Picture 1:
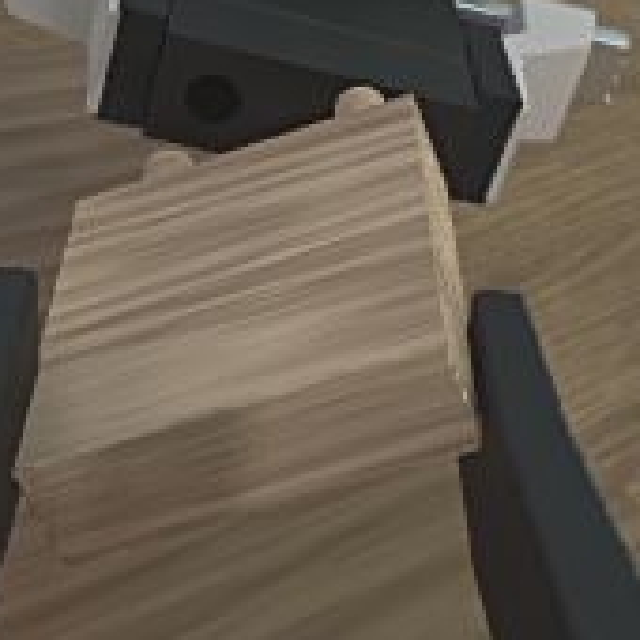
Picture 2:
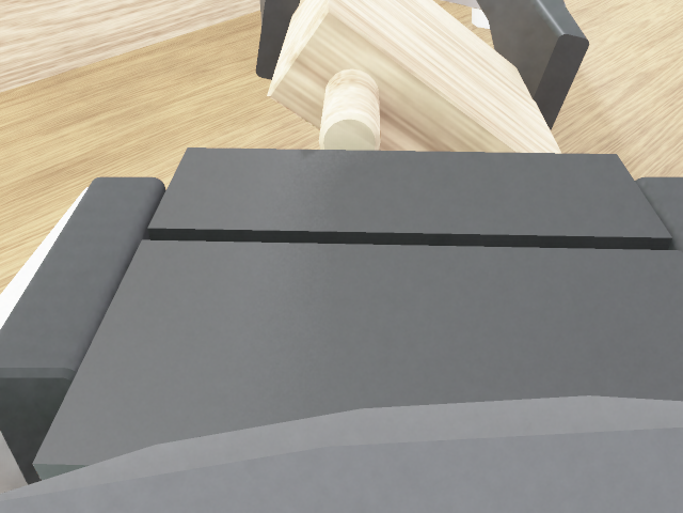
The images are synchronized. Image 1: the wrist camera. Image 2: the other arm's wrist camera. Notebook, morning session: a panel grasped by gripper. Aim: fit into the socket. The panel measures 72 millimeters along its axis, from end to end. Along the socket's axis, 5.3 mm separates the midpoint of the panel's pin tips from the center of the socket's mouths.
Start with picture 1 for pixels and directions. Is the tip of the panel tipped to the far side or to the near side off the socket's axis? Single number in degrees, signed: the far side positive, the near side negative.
0.0
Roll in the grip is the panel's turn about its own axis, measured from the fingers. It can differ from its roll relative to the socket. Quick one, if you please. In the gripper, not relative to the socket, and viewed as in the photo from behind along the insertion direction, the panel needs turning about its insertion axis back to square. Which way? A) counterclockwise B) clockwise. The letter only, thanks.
B
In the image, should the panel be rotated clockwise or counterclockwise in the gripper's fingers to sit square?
clockwise
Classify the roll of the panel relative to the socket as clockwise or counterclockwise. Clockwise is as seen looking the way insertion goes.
Counterclockwise
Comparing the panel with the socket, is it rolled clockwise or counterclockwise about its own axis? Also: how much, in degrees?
Counterclockwise, 35.7 degrees
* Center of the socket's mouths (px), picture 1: (309, 123)
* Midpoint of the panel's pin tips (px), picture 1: (264, 138)
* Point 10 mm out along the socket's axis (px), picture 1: (309, 155)
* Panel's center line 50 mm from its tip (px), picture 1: (254, 337)
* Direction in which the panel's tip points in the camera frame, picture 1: [-0.03, -0.49, 0.87]
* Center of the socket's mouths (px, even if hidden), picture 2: (395, 217)
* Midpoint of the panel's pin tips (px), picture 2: (444, 206)
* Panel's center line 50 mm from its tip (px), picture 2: (419, 67)
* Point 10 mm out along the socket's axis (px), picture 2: (393, 176)
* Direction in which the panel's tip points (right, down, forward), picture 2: [-0.03, 0.60, -0.80]
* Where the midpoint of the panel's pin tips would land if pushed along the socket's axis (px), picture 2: (448, 230)
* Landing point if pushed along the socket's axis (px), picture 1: (265, 122)
